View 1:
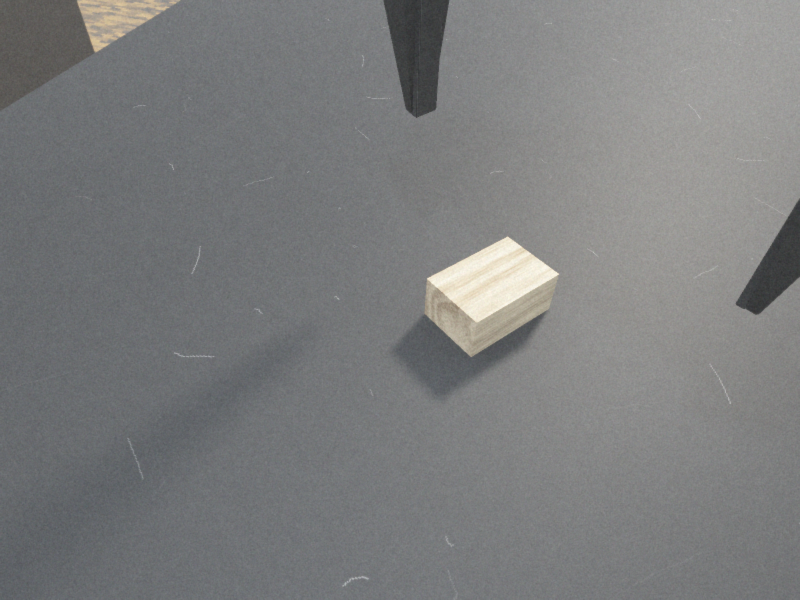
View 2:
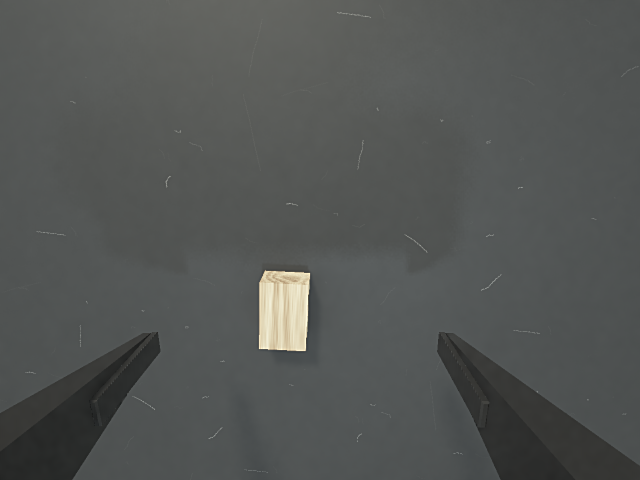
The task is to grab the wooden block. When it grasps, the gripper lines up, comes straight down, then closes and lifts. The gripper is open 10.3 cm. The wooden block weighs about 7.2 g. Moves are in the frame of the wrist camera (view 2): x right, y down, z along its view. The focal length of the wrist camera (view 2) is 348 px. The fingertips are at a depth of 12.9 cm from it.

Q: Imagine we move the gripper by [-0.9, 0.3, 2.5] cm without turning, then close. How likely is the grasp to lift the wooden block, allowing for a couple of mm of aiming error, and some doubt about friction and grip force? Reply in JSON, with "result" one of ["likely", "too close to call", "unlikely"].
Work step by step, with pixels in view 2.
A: Open fingertips: [164, 330] and [396, 330]
Their height above the table: 2.5 cm
Way in: clear.
Between the pads: nothing. They close 1.0 cm short of it.
Answer: {"result": "unlikely"}

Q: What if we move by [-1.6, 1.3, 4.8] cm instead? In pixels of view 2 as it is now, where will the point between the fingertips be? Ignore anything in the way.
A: [272, 339]

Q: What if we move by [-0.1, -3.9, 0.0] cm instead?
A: [294, 237]
